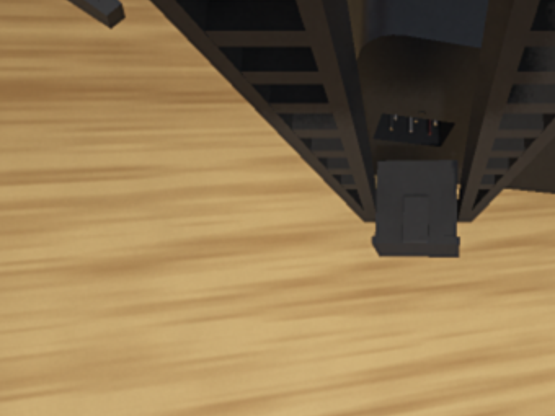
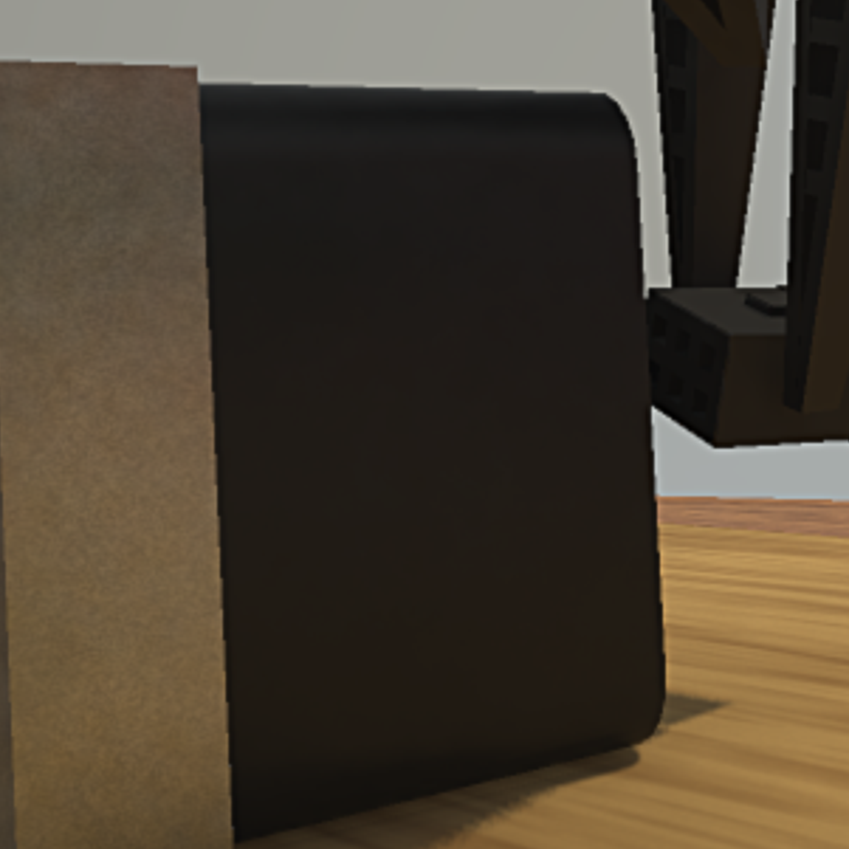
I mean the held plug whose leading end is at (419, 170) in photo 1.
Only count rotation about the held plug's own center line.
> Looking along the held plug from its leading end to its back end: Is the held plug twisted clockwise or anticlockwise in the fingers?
Clockwise
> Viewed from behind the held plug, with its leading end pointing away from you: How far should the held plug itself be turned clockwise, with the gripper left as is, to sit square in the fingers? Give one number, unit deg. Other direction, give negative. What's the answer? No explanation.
4
